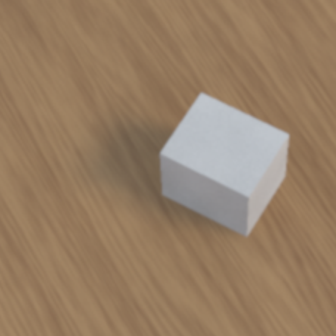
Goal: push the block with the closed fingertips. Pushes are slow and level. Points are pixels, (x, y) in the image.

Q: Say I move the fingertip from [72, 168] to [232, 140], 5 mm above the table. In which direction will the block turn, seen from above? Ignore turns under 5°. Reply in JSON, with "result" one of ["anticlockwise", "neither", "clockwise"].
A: {"result": "clockwise"}
